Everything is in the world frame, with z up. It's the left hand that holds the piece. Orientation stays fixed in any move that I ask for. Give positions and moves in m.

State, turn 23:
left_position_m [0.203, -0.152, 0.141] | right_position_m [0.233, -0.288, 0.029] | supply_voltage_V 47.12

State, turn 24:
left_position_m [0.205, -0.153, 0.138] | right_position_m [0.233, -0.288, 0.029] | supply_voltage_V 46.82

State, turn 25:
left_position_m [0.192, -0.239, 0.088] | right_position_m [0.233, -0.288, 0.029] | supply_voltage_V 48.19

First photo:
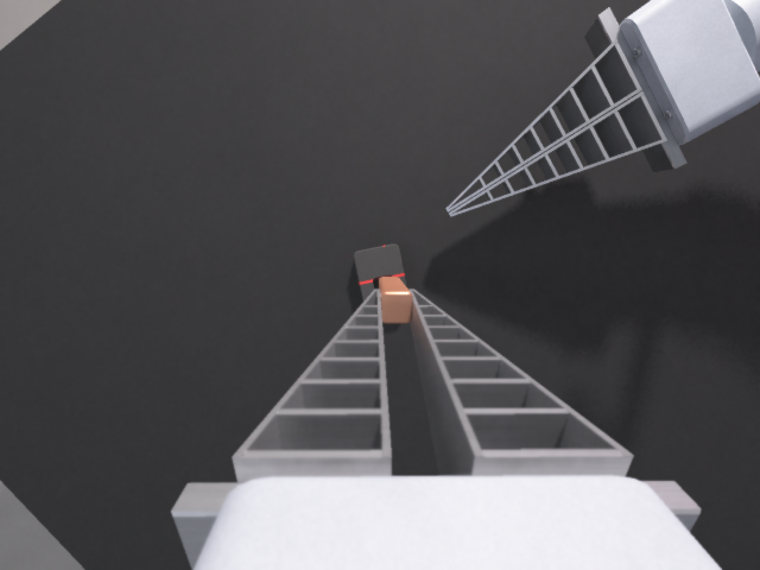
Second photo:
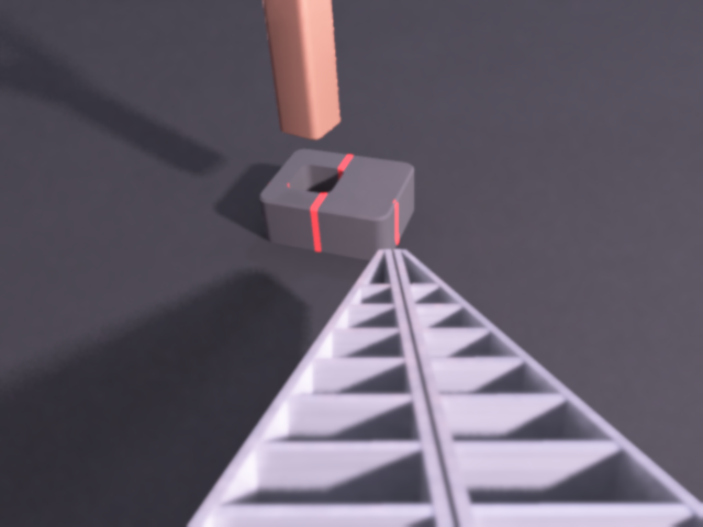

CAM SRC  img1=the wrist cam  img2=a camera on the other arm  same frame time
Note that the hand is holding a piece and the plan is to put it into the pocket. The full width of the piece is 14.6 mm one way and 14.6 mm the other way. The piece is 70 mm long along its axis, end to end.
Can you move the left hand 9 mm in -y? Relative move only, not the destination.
[0.000, -0.009, 0.000]
